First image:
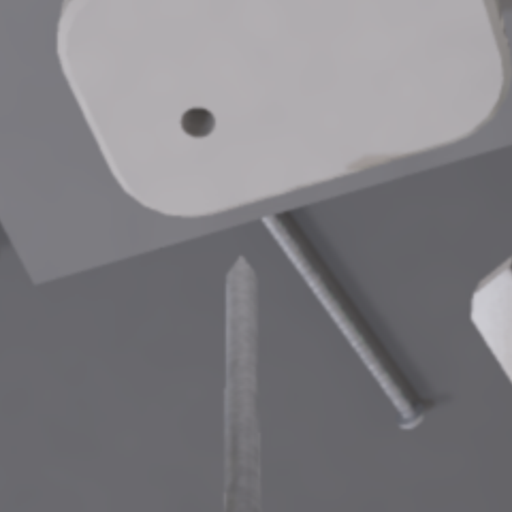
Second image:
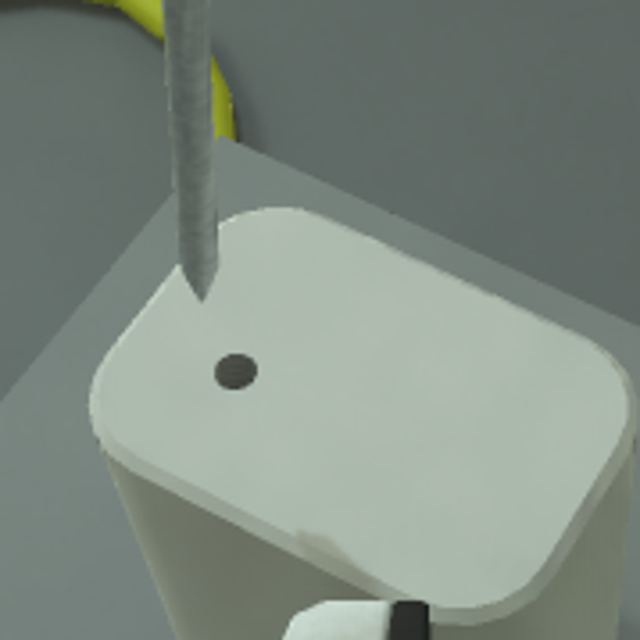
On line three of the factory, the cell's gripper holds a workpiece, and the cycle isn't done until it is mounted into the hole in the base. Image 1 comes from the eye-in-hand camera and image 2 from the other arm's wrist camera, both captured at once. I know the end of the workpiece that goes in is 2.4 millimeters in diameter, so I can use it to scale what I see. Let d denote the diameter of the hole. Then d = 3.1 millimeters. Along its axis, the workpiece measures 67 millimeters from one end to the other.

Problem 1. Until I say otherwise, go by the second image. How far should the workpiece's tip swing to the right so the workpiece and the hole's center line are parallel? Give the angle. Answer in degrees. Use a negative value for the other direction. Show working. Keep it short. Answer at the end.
Tip at (201, 300)
20 mm back along its center line: (188, 70)
If it were straight, that would be at (144, 88)
The difference has a component of 47.0 px to the right
At about 19.07 px/mm, that's 47.0 / 19.07 = 2.5 mm
Its tail end leans asin(2.5 / 20) = 7° that way, so its tip points to the left
Final answer: 7
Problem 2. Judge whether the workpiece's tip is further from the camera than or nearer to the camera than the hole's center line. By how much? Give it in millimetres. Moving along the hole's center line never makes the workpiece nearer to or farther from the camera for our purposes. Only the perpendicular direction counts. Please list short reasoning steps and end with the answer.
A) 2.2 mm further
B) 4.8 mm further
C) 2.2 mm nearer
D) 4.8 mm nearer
The second image: tip at (201, 300), hole at (235, 371)
The first image: tip at (241, 258), hole at (198, 122)
Let g be the gap along the axis, d the offset away from the second image's camera, and s the offset to the right in the second image
s ≈ -1.0 mm
In the second image it looks 4.8 mm out along the axis: 0.54 g + 0.84 d + 0.01 s = 4.8
In the first image it looks 10.6 mm out along the axis: 0.51 g - 0.29 d - 0.81 s = 10.6
Solving: g = 16.4 mm, d = -4.8 mm
Final answer: D
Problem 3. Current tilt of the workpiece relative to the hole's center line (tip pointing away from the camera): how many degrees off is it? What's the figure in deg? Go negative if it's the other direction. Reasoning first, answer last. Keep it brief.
If it were straight, the workpiece would be seen about 35° from end-on
It's seen about 38° from end-on
Its tail end leans 38 - 35 = 3° further from the camera, so its tip points nearer to the camera
Final answer: -3
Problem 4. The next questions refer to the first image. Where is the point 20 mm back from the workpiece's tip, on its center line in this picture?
(242, 389)
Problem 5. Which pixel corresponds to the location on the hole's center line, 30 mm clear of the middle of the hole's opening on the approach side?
(183, 331)
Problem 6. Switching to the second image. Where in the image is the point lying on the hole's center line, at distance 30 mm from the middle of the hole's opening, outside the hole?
(165, 95)
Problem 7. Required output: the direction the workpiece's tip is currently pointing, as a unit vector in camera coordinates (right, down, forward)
[-0.13, 0.56, 0.82]
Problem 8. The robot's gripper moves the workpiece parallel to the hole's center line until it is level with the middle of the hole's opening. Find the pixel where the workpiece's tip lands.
(236, 431)
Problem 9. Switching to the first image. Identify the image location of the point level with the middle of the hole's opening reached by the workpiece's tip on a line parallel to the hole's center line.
(244, 151)
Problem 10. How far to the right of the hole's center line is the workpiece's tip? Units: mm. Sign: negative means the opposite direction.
4.2
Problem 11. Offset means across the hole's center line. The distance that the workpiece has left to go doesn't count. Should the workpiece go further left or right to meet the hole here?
left
